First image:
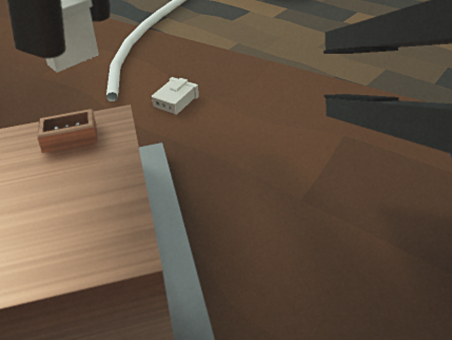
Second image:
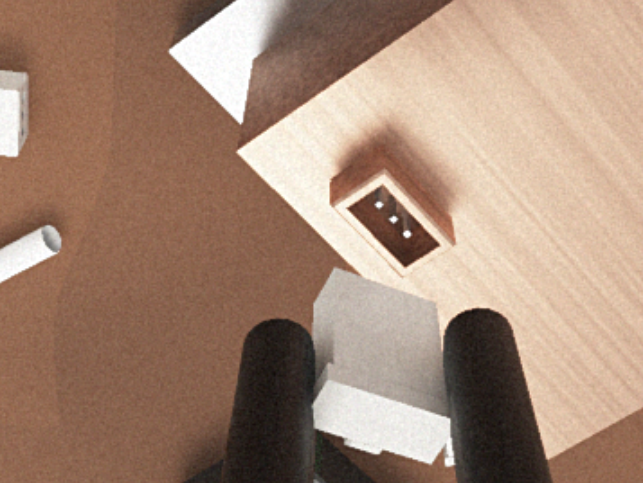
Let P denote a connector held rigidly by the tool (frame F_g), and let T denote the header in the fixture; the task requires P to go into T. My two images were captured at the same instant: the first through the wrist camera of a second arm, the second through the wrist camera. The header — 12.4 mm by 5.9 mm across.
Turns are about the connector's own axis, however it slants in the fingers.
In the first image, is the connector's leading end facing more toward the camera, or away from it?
Away
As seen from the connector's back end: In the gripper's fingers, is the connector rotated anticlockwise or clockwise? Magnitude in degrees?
27.6 degrees clockwise
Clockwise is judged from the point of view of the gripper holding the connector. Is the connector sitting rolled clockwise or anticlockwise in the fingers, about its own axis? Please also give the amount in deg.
27.6 degrees clockwise
